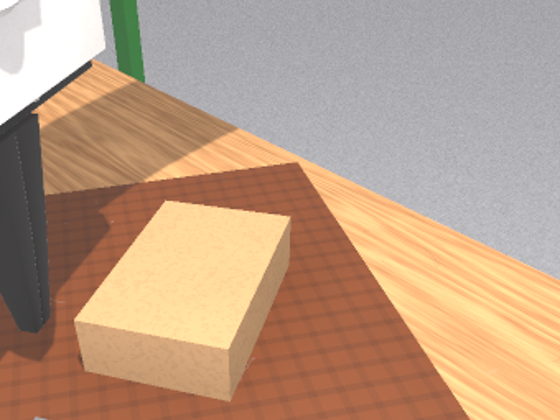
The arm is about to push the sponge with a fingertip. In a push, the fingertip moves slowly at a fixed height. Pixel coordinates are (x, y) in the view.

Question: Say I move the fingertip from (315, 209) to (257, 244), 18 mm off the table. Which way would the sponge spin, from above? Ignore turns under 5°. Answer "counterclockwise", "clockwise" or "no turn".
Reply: no turn
